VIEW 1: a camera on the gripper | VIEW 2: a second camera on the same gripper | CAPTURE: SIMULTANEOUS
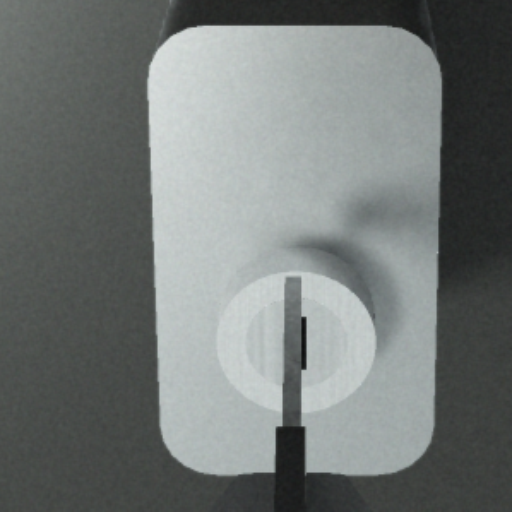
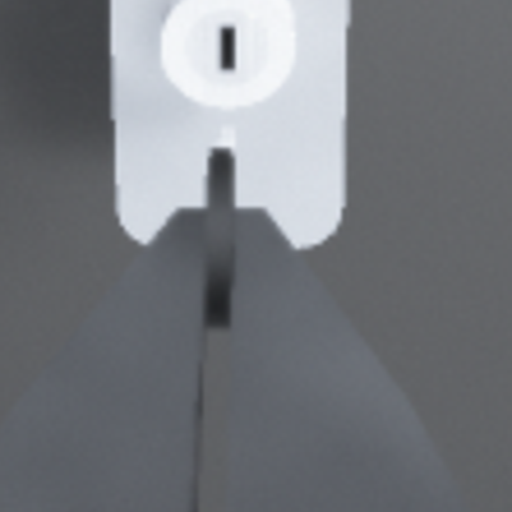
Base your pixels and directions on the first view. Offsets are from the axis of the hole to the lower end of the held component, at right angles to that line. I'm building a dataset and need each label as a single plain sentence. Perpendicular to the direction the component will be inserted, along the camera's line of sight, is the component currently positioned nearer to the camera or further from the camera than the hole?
It is positioned nearer to the camera.
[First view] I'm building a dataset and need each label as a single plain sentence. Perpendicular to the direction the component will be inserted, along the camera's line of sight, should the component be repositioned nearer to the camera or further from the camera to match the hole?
It should be repositioned further from the camera.
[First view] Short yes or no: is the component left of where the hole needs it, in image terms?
Yes
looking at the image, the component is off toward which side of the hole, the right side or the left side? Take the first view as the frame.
the left side
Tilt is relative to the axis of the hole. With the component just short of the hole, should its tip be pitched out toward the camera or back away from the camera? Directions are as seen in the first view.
Back away from the camera
